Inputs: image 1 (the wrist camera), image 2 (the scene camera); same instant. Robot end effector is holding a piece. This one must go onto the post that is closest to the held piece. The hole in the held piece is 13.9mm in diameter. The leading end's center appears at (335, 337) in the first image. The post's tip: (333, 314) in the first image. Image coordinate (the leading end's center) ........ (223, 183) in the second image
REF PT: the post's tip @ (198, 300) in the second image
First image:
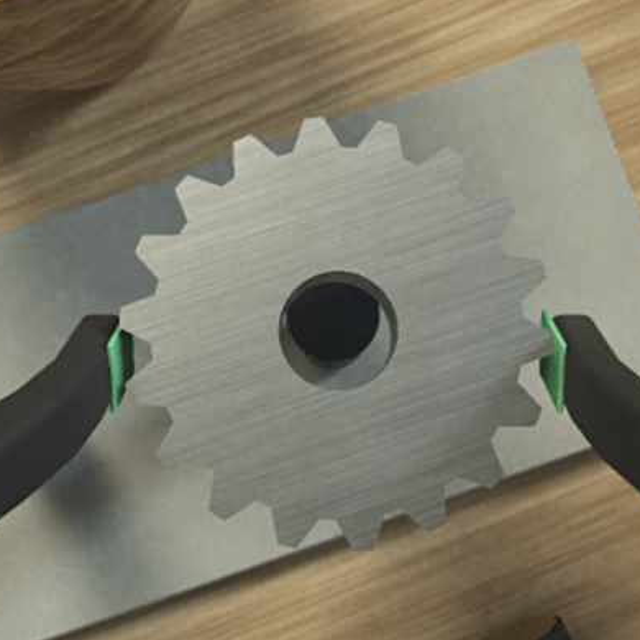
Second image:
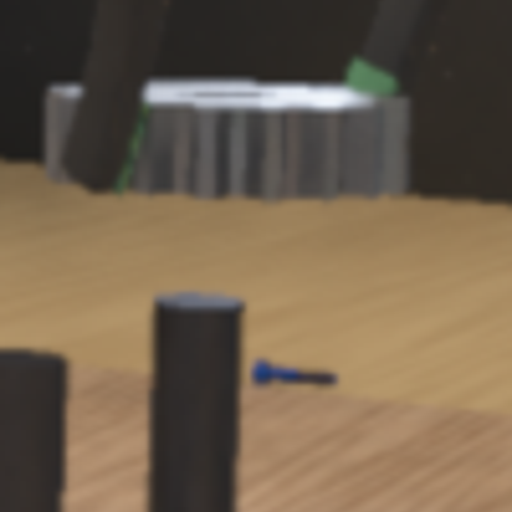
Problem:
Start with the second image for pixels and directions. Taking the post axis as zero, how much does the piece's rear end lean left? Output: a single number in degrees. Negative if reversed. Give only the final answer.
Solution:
0
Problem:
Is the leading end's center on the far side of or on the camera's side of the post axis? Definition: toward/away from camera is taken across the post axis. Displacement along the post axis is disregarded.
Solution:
camera's side
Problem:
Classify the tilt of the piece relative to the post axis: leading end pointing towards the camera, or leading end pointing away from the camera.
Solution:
towards
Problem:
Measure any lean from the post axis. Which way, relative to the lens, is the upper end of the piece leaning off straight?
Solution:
Away from the lens
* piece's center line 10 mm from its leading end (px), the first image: (337, 332)
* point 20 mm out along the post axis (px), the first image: (333, 305)
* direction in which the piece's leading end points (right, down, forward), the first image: [-0.03, 0.11, 0.99]
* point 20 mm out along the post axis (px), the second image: (203, 162)
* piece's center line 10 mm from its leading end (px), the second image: (226, 113)
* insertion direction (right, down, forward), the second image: [-0.01, 0.99, 0.12]
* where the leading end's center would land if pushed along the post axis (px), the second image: (219, 303)
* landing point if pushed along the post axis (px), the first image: (334, 342)
